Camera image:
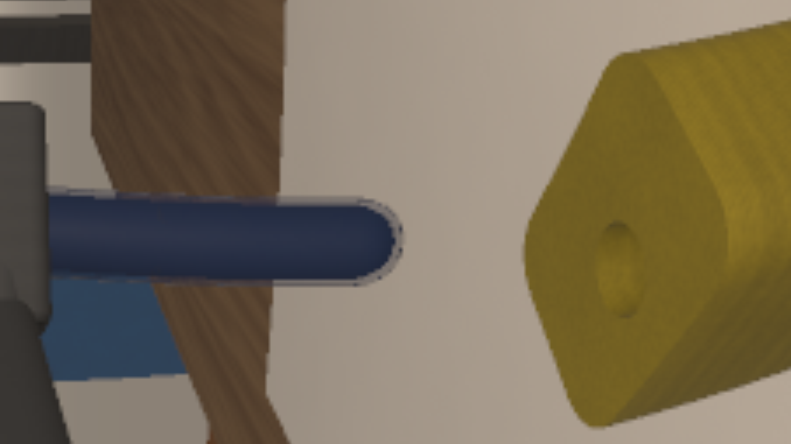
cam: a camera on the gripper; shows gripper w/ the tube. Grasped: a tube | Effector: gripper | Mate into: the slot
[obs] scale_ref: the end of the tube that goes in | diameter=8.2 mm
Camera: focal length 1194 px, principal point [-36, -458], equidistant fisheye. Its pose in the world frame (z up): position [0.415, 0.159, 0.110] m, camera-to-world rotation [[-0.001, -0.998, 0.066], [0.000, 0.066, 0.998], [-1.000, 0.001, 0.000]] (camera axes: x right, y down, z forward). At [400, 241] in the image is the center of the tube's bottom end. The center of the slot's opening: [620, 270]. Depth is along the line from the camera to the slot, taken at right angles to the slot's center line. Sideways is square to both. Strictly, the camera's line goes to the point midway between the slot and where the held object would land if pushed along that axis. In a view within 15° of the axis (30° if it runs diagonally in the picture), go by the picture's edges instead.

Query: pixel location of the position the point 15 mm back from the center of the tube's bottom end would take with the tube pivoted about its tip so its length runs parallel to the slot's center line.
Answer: [238, 259]
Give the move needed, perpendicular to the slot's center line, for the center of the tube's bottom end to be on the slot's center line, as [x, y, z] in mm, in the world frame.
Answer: [-7.0, -1.8, 0.0]
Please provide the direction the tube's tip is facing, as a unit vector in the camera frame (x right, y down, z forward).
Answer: [0.99, 0.08, -0.08]
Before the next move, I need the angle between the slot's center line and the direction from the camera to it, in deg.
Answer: 61 deg
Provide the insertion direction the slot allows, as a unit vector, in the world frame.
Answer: [0.00, 0.00, -1.00]
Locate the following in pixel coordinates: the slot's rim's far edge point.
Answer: [596, 274]
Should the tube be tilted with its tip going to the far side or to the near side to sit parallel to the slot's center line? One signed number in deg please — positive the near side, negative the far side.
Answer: -1
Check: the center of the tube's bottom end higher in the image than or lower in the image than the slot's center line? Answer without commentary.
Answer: higher
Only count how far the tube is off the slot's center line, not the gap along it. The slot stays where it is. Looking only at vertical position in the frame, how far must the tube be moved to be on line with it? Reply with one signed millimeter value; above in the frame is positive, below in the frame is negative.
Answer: -6.8 mm
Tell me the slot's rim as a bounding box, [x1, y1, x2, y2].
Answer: [596, 221, 646, 318]
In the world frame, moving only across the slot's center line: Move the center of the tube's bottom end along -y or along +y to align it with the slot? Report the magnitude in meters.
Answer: -y, 0.0018 m
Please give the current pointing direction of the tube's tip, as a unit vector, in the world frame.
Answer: [-0.09, -0.07, -0.99]
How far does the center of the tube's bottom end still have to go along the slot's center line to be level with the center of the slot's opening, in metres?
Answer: 0.0233 m
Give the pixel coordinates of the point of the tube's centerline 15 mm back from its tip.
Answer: [238, 241]
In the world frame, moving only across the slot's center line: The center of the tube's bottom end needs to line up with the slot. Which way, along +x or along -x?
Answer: -x
